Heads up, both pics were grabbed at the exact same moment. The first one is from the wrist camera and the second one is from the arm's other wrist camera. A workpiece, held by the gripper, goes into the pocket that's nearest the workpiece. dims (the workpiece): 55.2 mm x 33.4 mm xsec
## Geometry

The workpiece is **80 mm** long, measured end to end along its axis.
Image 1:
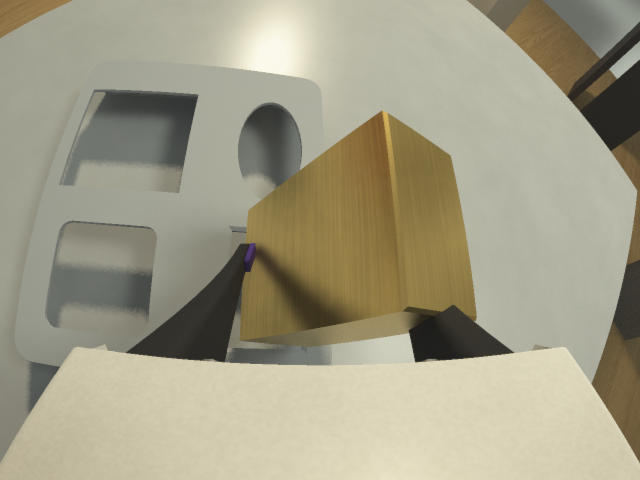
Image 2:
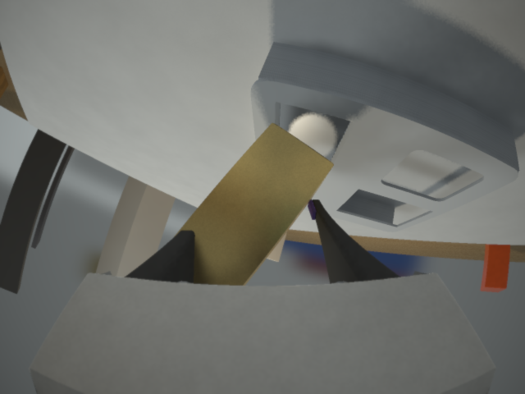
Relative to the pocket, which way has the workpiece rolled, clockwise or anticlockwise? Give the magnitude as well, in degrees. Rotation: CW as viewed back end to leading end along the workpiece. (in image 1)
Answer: 2° clockwise

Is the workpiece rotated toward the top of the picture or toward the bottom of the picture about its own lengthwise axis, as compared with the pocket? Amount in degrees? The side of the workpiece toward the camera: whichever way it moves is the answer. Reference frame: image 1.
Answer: 2° up

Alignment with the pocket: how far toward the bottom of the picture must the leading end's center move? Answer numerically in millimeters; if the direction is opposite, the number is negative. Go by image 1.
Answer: 0.3

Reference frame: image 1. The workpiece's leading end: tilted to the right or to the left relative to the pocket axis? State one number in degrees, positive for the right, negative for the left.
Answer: -22

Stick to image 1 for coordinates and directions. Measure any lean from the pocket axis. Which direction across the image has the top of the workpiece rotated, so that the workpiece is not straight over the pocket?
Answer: Right
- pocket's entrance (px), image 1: (265, 288)
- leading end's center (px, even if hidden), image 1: (277, 279)
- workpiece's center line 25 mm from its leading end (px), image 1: (312, 265)
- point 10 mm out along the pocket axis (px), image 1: (268, 283)
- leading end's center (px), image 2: (296, 165)
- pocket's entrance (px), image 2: (307, 142)
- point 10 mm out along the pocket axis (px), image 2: (303, 157)
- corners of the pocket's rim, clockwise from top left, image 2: (279, 104), (350, 123), (326, 169), (276, 156)
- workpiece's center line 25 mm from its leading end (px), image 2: (268, 201)
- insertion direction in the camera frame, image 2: [0.28, -0.92, 0.27]
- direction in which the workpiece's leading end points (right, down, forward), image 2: [0.61, -0.76, 0.21]
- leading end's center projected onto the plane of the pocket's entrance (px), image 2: (302, 141)
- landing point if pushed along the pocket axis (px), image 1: (271, 288)
